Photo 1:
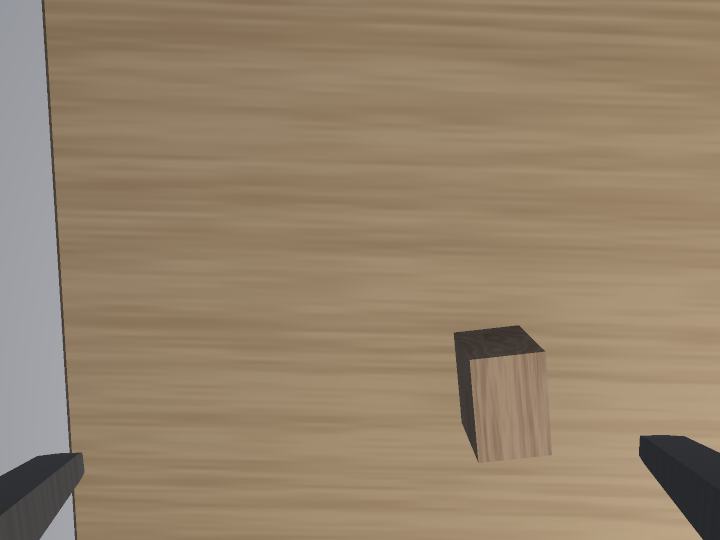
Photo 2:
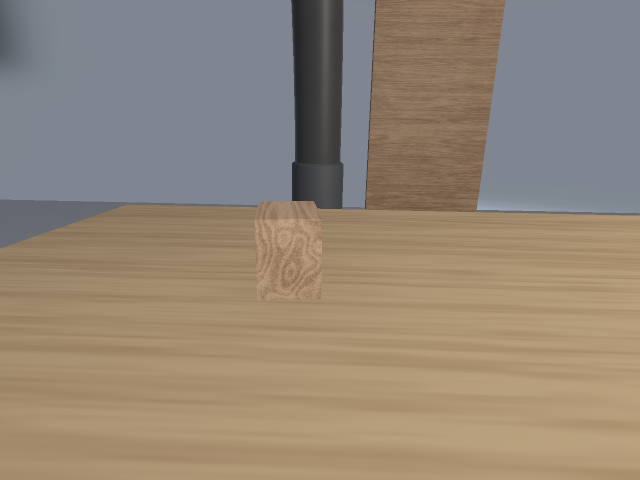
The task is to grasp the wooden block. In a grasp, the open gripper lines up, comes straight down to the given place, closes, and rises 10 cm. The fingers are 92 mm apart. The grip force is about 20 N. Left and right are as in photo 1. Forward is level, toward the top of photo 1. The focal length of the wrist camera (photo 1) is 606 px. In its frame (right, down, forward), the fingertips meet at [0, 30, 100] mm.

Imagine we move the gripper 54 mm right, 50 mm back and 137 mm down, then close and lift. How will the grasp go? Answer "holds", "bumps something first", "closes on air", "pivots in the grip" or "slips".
holds

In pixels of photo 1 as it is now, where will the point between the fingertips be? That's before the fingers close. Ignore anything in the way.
[491, 408]

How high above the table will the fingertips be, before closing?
13 mm
